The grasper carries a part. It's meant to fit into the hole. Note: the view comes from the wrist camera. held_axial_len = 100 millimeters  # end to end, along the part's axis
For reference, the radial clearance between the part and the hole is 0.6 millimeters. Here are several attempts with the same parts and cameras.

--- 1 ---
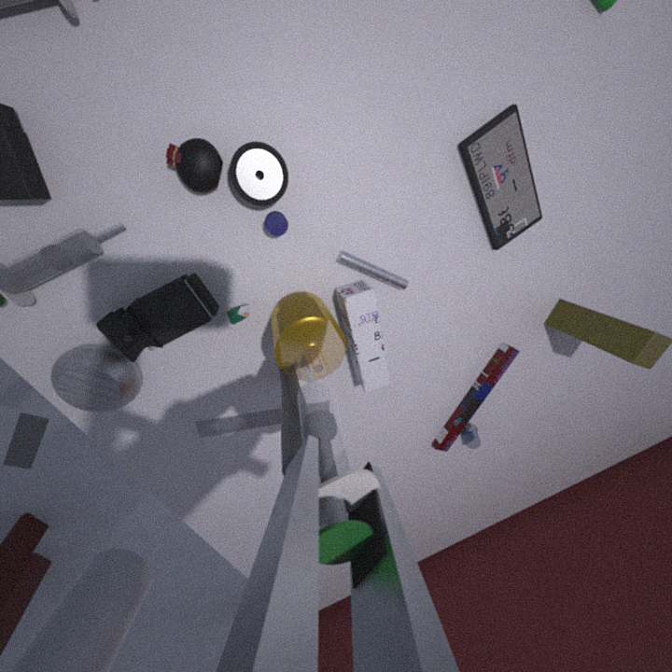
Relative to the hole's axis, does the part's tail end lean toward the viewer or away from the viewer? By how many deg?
away, 1°
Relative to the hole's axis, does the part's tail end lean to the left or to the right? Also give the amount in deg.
left, 4°
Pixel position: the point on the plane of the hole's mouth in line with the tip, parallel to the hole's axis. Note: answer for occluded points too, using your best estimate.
[307, 364]
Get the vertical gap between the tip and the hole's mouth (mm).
8.0 mm

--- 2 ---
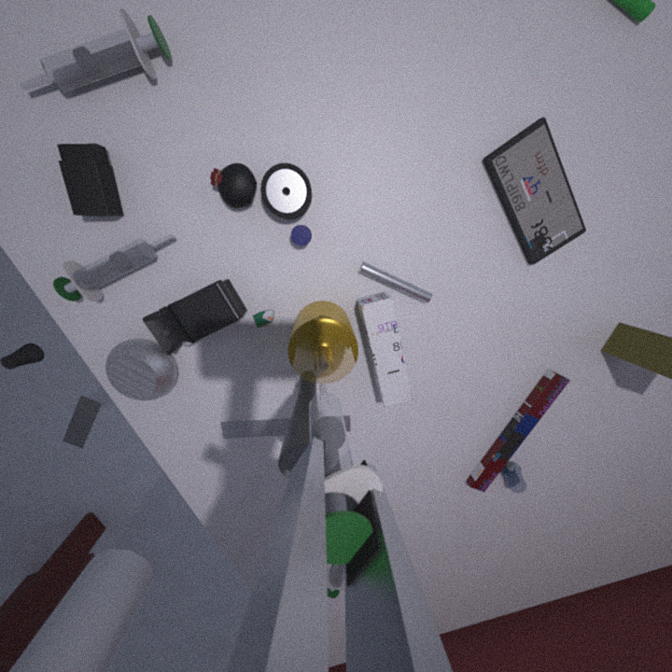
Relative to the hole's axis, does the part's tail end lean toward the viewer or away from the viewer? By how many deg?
0°
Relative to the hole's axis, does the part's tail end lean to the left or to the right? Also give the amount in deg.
right, 3°
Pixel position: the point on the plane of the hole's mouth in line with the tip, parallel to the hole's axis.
[322, 377]
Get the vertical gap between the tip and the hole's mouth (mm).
11.3 mm

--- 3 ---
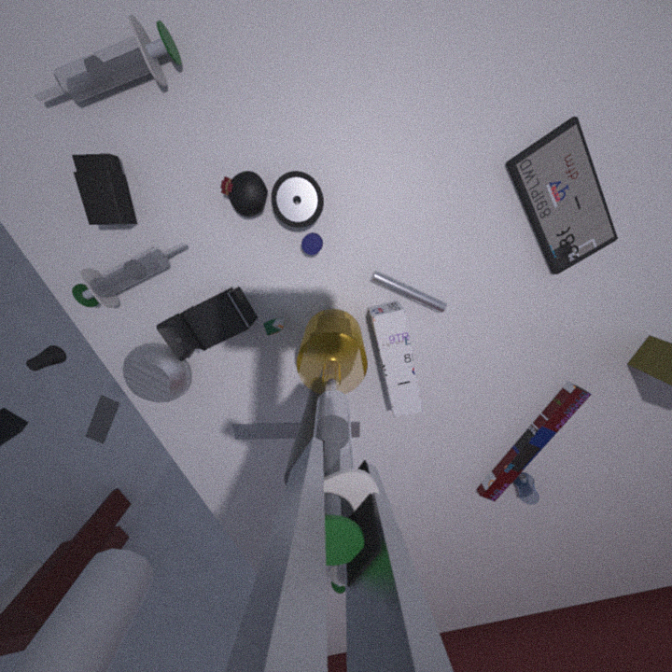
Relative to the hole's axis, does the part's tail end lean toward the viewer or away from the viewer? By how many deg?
0°
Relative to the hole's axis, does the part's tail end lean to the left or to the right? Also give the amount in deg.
0°
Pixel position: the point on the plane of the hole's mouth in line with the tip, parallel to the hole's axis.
[333, 377]
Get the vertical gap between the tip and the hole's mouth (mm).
6.1 mm

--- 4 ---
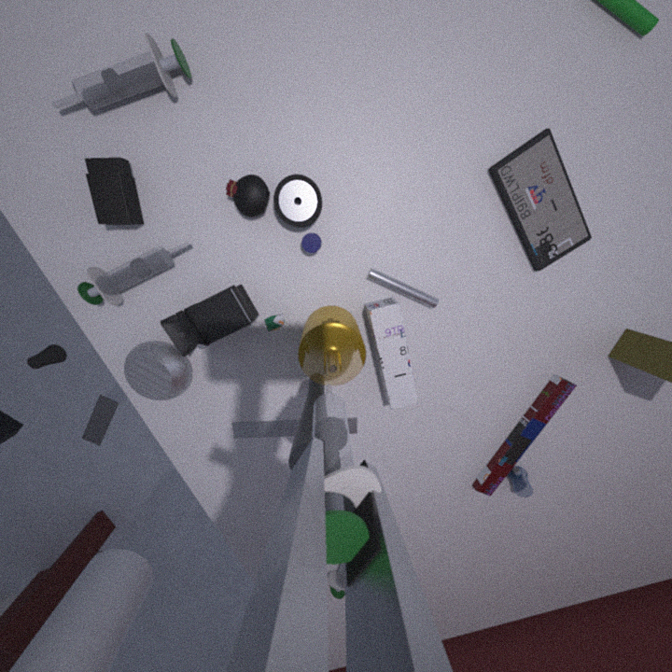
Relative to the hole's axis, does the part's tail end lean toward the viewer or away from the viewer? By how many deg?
0°
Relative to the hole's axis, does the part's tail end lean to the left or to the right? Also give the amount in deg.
right, 1°
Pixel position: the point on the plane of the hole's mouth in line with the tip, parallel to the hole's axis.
[328, 374]
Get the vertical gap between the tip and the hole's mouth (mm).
17.6 mm

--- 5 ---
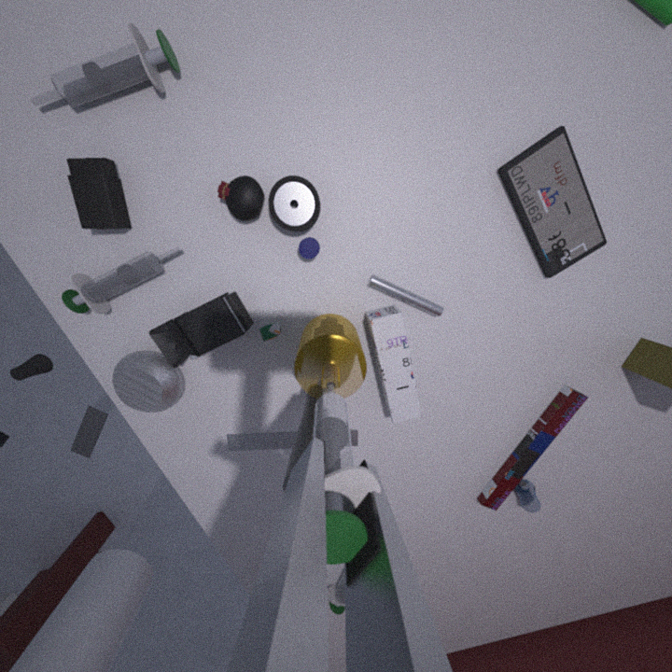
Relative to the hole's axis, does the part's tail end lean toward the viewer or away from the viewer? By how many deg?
0°
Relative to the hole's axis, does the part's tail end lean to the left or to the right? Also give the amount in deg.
0°
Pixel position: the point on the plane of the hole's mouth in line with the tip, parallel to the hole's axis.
[330, 385]
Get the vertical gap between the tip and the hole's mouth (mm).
1.8 mm
